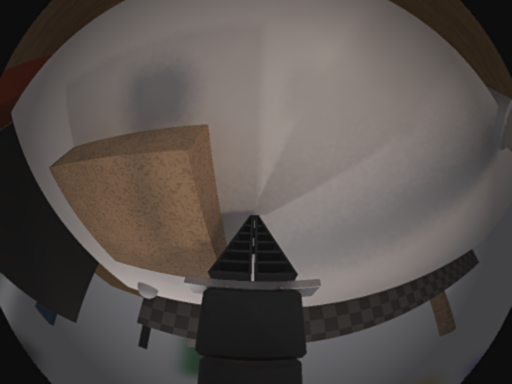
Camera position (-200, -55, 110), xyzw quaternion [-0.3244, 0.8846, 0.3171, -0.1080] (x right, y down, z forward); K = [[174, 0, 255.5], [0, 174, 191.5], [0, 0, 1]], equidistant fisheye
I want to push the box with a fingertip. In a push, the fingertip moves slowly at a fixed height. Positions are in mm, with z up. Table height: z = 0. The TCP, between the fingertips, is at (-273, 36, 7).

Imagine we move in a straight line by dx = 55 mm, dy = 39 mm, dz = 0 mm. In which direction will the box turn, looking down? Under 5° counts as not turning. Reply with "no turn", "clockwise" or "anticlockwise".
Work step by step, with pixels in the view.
The push goes from (254, 221) to (182, 214).
In the view, it goes mostly left.
The center of mass is at (137, 218). Projected to the push's height, it's at (143, 209).
The push's line passes through the center of mass.
Pushing left, through the center of mass, slides it with almost no turn.
Answer: no turn

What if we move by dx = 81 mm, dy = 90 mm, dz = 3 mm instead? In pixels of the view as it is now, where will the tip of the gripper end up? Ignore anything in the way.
(145, 228)
